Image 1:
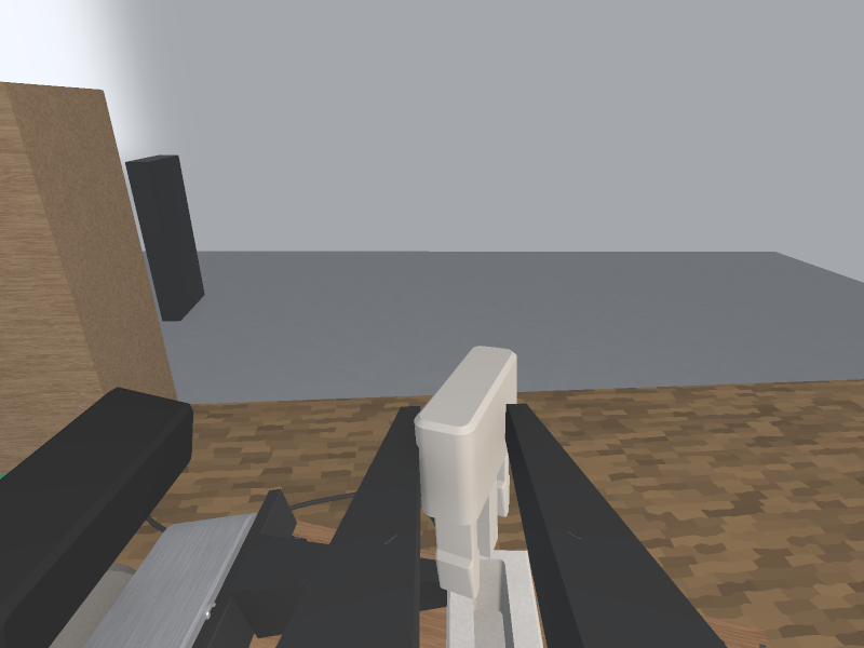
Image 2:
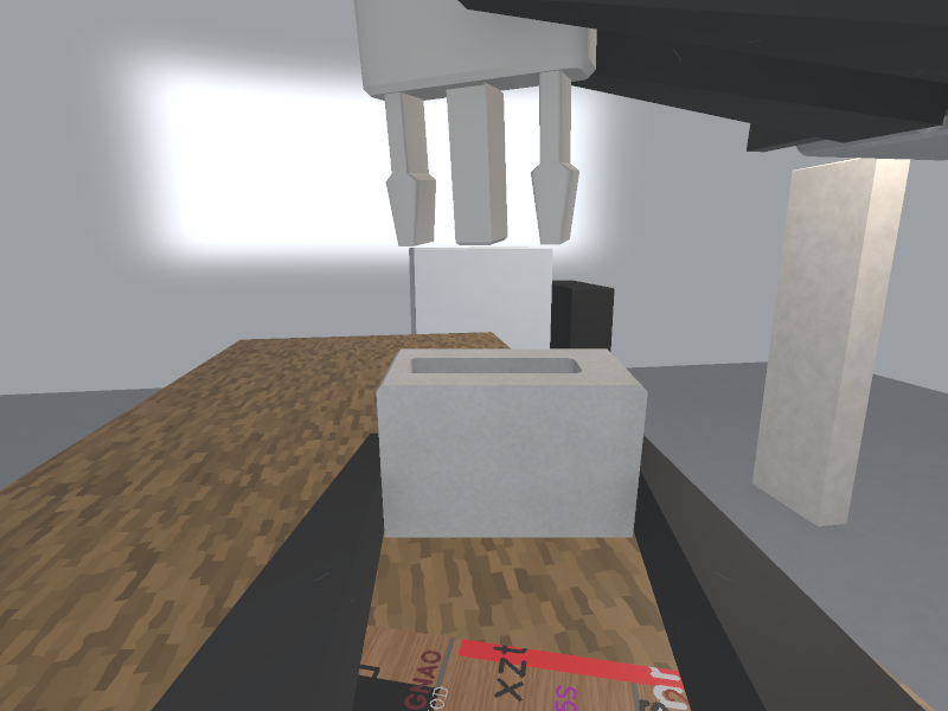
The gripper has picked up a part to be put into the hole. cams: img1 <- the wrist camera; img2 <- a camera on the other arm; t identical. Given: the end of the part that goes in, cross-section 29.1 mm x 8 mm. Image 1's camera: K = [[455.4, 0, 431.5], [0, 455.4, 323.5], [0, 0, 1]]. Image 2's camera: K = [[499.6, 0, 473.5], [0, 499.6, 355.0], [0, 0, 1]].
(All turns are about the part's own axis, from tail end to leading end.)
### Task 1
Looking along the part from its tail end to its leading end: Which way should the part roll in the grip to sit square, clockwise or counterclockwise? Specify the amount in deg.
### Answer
Counterclockwise, 24°
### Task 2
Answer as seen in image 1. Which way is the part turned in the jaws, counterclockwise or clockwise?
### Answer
Clockwise
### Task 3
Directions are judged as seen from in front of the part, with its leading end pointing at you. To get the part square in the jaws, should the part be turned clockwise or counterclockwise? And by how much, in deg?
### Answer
Clockwise, 24°
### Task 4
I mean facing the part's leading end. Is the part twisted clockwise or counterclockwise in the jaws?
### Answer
Counterclockwise
